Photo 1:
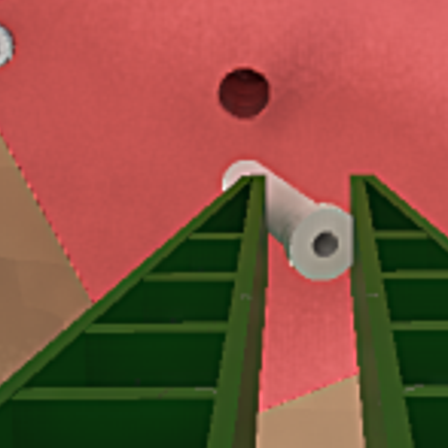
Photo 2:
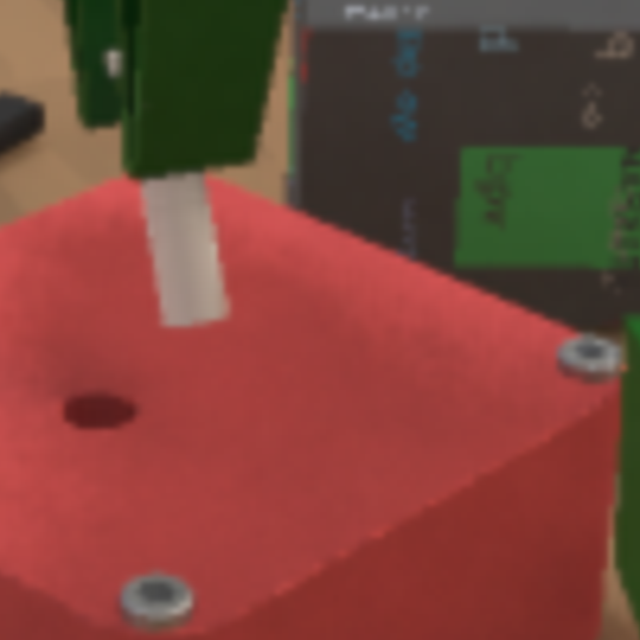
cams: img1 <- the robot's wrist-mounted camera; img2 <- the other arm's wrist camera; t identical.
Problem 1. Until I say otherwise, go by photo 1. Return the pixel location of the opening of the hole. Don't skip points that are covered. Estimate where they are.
(244, 93)

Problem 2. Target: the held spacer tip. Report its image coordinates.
(245, 182)

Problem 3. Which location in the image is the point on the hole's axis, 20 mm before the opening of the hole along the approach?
(235, 132)

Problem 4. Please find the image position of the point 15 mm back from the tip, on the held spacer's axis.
(284, 213)

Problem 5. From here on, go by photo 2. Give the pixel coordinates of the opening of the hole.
(97, 409)

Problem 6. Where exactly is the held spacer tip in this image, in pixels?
(196, 319)

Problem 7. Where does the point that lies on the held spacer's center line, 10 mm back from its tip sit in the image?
(179, 222)

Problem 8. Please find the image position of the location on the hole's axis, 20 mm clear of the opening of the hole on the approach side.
(97, 231)

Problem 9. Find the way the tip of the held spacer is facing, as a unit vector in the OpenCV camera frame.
[0.17, 0.98, 0.12]

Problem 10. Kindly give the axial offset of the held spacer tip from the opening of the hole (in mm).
8

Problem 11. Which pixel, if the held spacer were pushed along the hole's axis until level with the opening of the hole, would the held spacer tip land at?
(195, 388)

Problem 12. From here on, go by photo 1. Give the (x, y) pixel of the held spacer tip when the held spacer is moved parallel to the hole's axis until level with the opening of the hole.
(248, 165)

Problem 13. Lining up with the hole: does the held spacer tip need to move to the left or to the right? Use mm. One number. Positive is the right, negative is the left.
-2

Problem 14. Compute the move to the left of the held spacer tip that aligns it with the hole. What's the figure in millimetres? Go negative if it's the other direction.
2

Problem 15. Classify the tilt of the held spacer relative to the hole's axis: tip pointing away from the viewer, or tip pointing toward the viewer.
Away

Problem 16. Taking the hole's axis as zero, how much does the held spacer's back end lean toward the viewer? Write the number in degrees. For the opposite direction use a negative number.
7

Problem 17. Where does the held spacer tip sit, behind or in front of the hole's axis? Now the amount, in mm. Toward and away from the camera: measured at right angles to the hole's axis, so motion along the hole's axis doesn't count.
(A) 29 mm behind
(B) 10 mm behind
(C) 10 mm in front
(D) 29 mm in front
B

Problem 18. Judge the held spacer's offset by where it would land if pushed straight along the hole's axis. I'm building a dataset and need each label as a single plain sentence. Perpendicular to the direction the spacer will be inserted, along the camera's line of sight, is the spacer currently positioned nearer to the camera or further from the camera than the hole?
It is positioned further from the camera.
